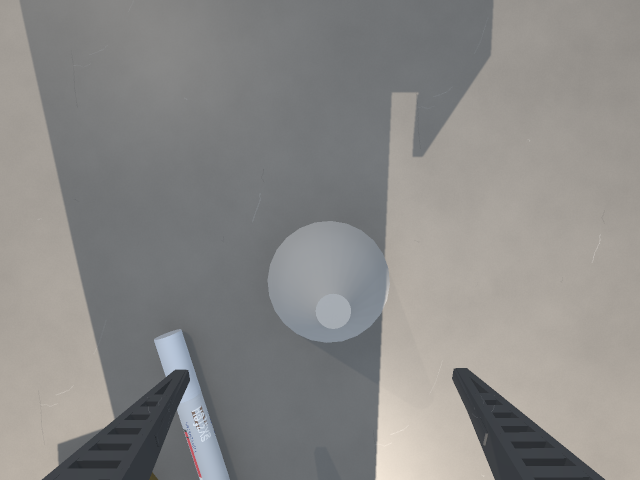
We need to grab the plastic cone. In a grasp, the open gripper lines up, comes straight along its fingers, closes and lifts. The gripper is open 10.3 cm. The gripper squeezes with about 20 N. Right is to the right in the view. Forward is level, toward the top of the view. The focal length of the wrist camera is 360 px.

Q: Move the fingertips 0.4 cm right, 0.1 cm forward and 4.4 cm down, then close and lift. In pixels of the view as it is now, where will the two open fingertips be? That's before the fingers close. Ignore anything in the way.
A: (229, 338) and (429, 337)

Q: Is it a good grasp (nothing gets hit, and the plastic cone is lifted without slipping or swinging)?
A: No.
